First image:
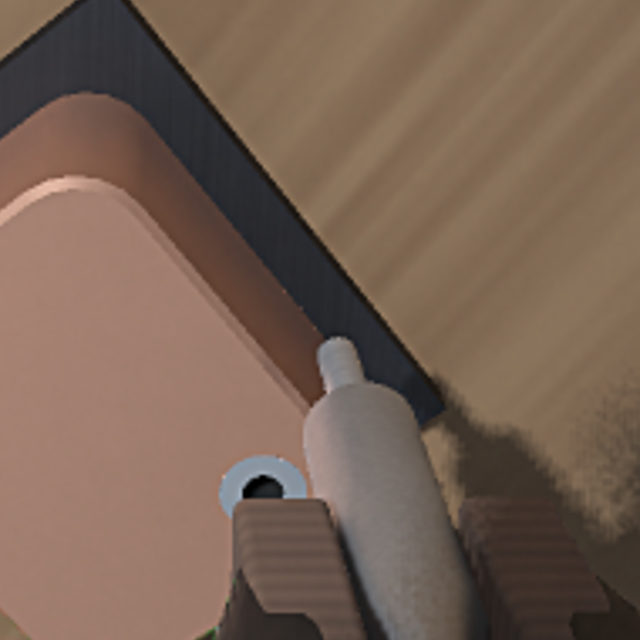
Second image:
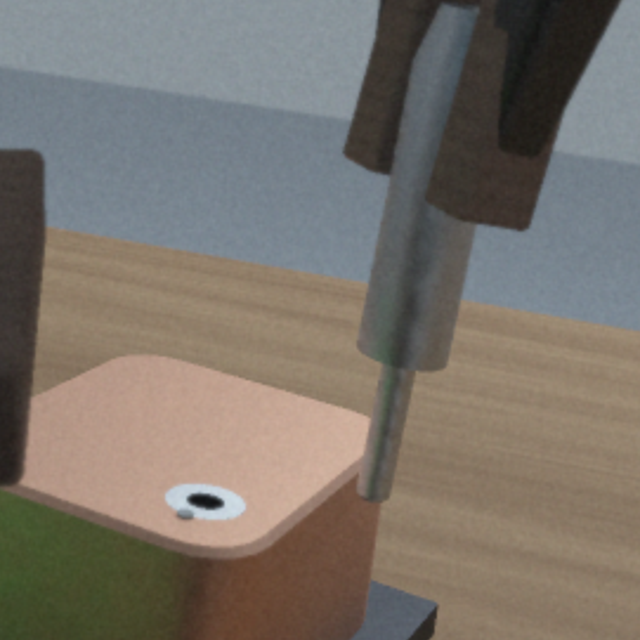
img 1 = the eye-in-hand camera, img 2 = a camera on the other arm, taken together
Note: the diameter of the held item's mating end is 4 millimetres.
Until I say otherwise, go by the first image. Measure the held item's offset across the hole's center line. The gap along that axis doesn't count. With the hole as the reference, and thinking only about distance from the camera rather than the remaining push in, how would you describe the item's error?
Closer to the camera than the target
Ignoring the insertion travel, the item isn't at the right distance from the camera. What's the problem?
It's too close to the camera.
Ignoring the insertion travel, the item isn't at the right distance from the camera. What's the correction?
Move it farther from the camera.
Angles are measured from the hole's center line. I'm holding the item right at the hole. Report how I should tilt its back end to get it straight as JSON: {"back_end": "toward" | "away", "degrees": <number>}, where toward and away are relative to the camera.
{"back_end": "away", "degrees": 2.2}
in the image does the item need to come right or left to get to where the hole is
left
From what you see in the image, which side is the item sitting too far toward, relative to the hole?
The right
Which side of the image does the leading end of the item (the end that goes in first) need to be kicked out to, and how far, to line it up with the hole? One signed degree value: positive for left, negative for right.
-2.3°
